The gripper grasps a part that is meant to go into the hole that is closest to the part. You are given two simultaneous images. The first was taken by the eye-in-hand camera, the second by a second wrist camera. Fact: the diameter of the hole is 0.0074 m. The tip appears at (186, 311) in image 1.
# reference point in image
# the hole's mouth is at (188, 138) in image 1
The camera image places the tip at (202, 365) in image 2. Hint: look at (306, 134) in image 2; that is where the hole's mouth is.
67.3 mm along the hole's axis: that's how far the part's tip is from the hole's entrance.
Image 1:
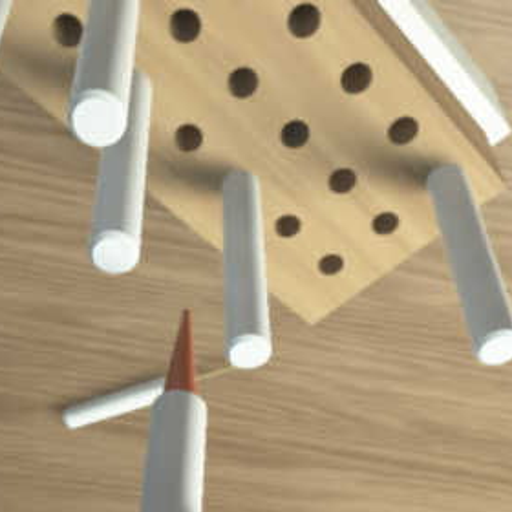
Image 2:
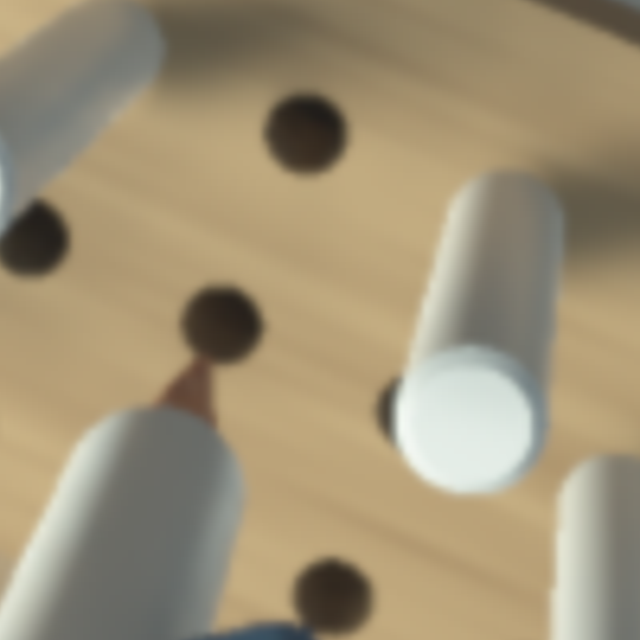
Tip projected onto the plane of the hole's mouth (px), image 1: (190, 126)
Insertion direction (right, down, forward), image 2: [0.19, -0.17, 0.97]
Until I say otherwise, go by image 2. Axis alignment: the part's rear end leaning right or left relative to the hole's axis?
Right
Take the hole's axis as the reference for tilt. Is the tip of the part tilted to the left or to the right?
The tip is tilted to the left.
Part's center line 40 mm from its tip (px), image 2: (124, 578)
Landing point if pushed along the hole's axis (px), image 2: (312, 167)
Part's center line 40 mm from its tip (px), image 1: (173, 470)
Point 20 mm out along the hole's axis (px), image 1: (187, 184)
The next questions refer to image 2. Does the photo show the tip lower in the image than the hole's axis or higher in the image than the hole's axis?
Lower
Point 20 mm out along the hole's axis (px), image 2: (279, 177)
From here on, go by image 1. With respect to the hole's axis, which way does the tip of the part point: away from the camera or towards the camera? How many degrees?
Away, 1°
